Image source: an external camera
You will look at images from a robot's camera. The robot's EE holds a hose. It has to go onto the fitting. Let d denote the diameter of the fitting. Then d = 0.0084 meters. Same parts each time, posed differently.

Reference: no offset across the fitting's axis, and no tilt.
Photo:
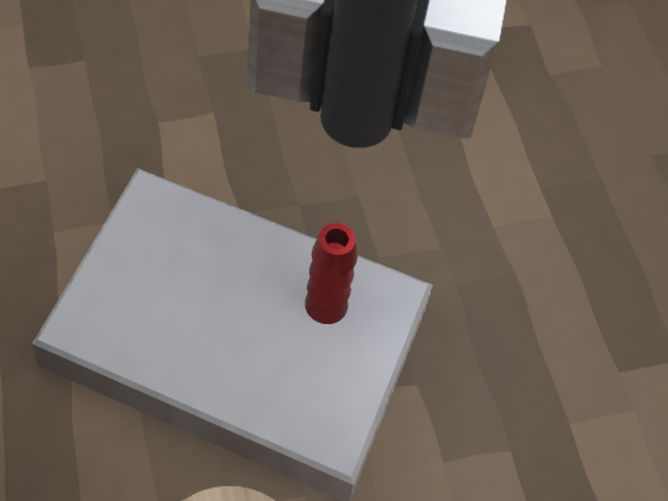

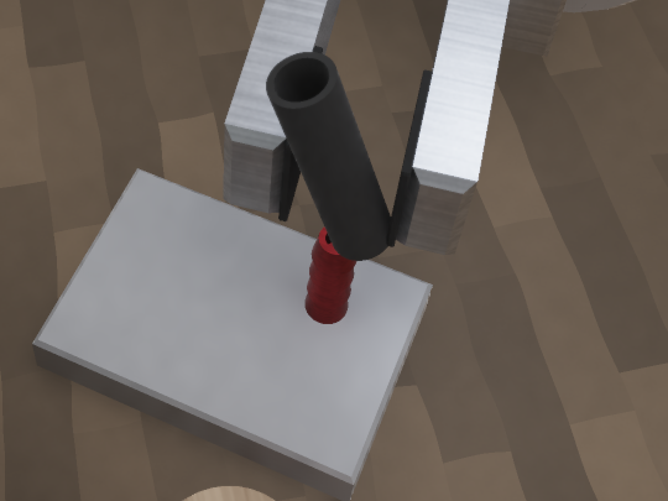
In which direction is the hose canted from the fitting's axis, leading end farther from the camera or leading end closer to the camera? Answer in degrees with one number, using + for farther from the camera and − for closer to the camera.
0

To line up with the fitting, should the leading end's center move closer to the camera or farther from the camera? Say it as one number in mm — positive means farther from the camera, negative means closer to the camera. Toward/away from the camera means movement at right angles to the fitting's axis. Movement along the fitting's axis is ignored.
+0.1

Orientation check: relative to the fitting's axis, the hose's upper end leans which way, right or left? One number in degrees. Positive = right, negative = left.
-19

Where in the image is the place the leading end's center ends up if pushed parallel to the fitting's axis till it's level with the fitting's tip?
x=361, y=243

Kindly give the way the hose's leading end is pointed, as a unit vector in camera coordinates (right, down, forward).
[0.28, 0.65, 0.70]

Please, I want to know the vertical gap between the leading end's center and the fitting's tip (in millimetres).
3.2
